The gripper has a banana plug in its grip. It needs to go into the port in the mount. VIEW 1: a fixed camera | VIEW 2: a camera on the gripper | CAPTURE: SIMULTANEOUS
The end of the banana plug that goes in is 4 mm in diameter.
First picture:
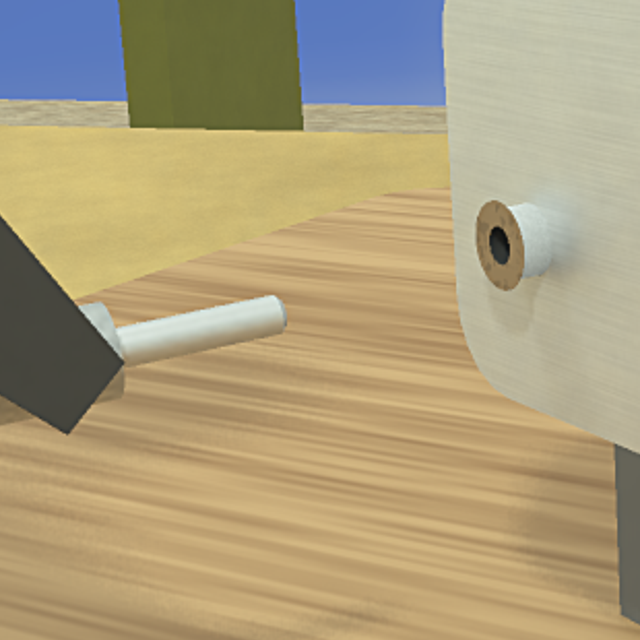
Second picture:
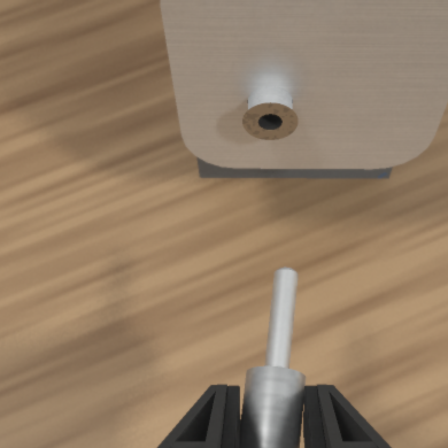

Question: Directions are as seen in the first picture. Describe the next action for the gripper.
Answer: Tilt the banana plug's rear end 6 degrees nearer to the camera, pivoting on its tip. Move the banana plug 2.5 mm toward the top of the picture and 2.1 mm further from the camera. Then push it straight in.
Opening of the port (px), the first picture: (499, 245)
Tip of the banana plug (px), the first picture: (281, 313)
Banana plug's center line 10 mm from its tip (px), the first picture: (186, 333)
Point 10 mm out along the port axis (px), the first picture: (418, 261)
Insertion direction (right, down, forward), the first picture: [0.87, -0.18, 0.46]
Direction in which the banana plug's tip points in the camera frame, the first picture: [0.91, -0.20, 0.36]
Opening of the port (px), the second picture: (270, 121)
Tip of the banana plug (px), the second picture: (286, 270)
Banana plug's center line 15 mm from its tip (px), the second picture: (277, 357)
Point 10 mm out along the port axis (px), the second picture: (270, 172)
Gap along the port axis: 27.4 mm
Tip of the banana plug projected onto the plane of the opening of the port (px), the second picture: (285, 129)
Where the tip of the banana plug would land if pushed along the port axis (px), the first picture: (514, 267)
